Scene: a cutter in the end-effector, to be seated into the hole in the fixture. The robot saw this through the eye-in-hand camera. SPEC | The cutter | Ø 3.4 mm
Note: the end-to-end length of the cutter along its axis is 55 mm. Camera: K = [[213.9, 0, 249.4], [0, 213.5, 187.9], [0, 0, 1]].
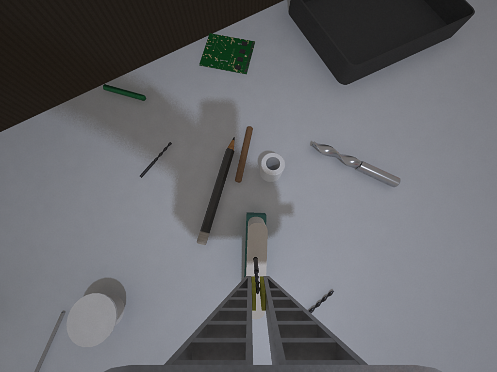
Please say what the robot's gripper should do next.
It's lined up and straight, so guide it straight in.

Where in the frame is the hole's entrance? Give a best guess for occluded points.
(255, 259)

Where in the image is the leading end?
(255, 260)

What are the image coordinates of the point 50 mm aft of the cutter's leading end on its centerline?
(257, 287)

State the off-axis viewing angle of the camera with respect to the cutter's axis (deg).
19 degrees

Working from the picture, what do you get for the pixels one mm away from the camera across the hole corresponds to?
1.2

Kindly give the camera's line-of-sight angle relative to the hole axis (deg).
18 degrees

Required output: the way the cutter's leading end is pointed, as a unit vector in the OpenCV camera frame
[0.00, 0.00, 1.00]

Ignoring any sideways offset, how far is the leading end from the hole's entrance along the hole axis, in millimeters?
Hard to tell at this size: probably 0 to 8 mm. A closer look would settle it.

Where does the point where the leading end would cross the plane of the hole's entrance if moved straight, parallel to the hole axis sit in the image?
(255, 259)
